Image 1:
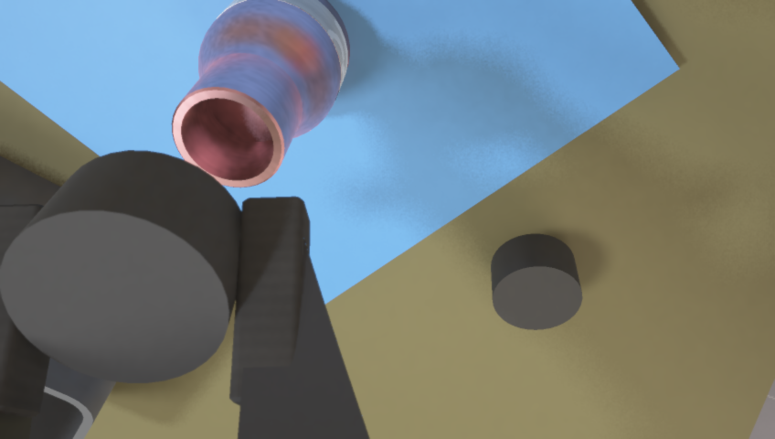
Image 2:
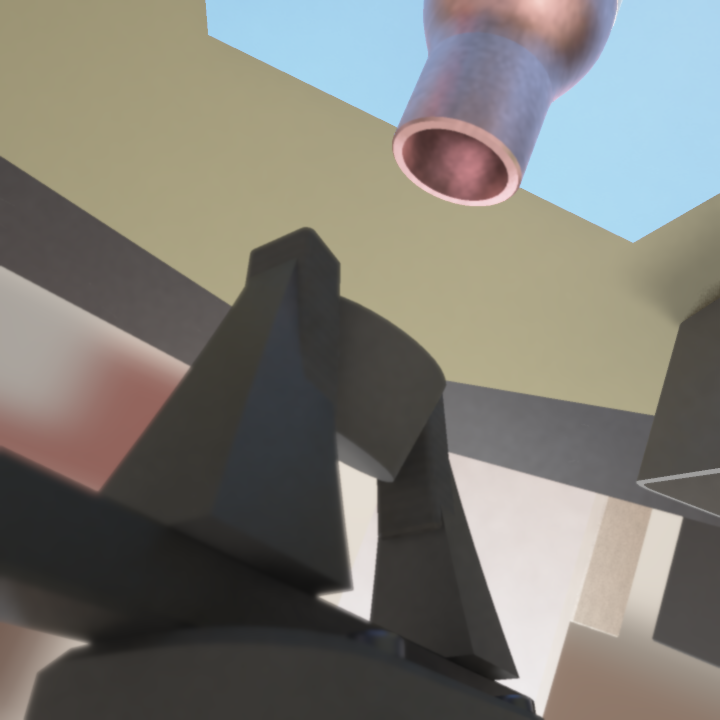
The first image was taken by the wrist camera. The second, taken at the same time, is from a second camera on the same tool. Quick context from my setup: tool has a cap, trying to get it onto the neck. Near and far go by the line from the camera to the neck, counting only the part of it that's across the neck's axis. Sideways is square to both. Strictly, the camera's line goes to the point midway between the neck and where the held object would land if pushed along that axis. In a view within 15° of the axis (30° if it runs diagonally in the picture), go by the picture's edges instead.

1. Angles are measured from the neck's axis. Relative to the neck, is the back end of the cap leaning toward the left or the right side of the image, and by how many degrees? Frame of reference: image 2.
Toward the left side, 8.9 degrees
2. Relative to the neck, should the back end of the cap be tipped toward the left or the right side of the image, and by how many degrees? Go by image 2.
Toward the right side, 8.9 degrees
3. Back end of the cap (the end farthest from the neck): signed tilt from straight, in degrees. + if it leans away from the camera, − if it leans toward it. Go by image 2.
-2.5°
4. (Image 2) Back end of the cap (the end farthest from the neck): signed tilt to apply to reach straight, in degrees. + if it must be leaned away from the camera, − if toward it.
2.5°
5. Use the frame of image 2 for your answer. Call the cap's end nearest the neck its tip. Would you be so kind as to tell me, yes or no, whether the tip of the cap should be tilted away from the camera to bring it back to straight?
No
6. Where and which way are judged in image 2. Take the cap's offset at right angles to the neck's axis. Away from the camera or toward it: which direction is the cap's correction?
Toward the camera.
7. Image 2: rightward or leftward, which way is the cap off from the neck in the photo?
leftward
